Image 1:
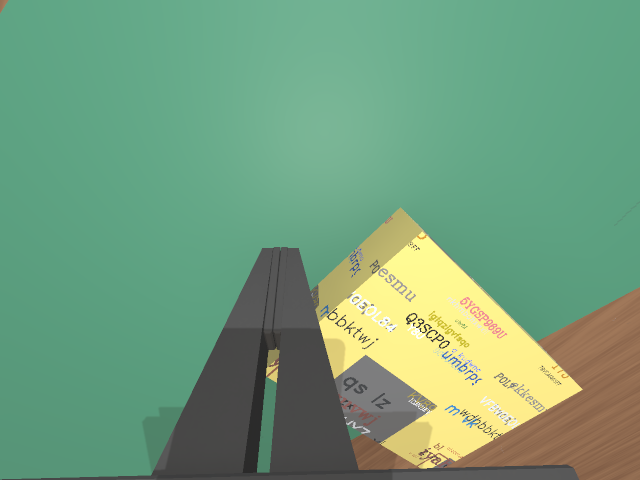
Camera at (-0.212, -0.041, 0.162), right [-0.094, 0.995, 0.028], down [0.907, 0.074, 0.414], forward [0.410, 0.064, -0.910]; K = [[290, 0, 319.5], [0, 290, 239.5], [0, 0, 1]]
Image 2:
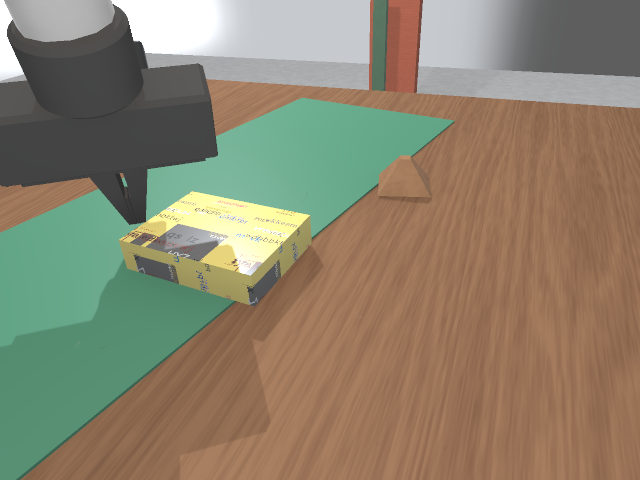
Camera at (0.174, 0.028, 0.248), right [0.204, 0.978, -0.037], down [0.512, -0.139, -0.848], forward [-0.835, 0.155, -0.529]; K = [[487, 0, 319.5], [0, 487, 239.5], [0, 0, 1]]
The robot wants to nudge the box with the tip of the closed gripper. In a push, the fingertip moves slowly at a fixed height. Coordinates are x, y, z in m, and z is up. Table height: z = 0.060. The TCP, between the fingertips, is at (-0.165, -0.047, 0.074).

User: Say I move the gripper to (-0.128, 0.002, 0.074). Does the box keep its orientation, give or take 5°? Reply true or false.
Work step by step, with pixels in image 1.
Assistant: The push goes from (281, 257) to (401, 348).
In image 1, it goes mostly right.
The center of mass is at (417, 358). Projected to the push's height, it's at (420, 362).
The push's line passes through the center of mass.
Pushing right, through the center of mass, slides it with almost no turn.
Answer: true
